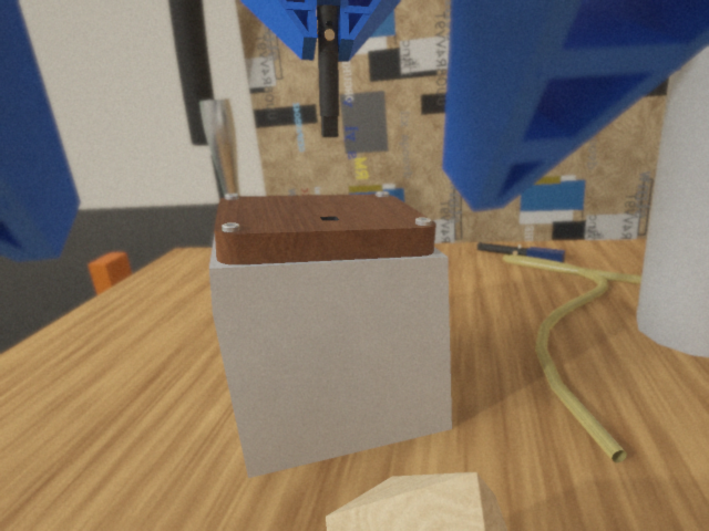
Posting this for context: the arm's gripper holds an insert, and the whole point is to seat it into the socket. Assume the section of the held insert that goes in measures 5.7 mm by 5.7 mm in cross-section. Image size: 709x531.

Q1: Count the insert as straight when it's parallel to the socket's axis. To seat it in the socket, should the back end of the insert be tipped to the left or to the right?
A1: right

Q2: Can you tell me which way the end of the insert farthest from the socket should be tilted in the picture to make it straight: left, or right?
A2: Right

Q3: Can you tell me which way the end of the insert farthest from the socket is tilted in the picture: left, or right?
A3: Left
